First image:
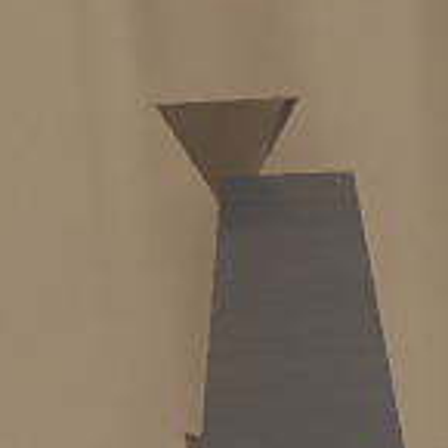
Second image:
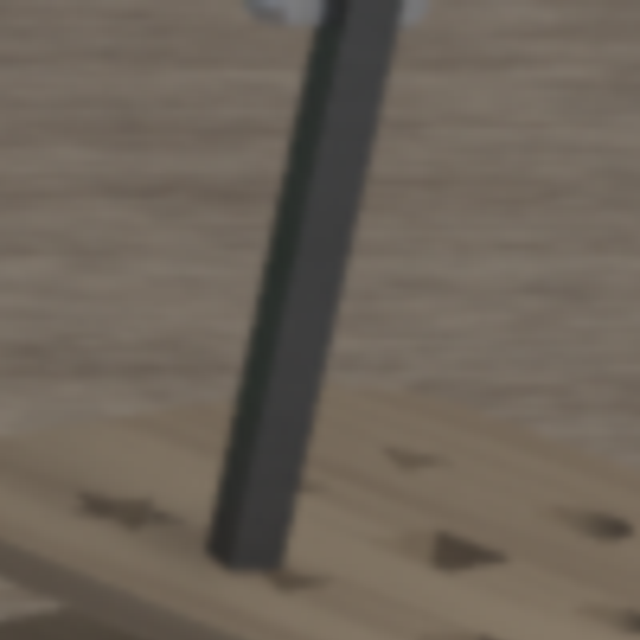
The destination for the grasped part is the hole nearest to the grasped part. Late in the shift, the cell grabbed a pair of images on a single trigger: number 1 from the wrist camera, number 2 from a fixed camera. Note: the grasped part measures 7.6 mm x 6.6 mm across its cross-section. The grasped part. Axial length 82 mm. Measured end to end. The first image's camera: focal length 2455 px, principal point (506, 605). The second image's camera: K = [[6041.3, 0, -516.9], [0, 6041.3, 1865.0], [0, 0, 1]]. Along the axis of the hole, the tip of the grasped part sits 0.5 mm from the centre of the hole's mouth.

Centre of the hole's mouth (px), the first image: (229, 144)
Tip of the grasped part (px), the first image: (289, 211)
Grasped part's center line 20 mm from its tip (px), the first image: (293, 293)
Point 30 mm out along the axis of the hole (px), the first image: (292, 237)
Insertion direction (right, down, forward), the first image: [-0.20, -0.32, 0.93]
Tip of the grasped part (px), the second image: (238, 565)
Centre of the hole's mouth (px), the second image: (292, 578)
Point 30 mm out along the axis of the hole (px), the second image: (346, 254)
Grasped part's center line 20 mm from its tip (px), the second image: (284, 348)
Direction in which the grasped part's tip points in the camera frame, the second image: [-0.16, 0.90, 0.40]
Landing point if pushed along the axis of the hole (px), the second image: (237, 570)
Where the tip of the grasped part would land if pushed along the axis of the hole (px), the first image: (288, 209)

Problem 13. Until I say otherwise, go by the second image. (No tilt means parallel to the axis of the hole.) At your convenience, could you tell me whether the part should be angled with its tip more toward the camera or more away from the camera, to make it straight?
Away

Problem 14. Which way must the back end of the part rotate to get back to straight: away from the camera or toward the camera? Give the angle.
Toward the camera, 6°

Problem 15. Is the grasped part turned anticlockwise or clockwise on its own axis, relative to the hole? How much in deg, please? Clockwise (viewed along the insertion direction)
0 deg

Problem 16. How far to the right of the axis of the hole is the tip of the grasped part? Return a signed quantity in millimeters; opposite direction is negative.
-5

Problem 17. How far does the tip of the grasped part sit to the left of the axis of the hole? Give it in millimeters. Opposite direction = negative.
5

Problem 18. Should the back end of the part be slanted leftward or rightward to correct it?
It should be slanted leftward.

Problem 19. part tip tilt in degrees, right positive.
-3

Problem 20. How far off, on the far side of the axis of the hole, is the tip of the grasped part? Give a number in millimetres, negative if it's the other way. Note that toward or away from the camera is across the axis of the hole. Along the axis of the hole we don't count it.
0

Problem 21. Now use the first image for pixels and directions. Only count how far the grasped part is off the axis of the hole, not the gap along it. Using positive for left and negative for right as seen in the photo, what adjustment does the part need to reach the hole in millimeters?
+3 mm

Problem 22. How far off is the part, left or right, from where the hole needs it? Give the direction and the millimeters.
3 mm right
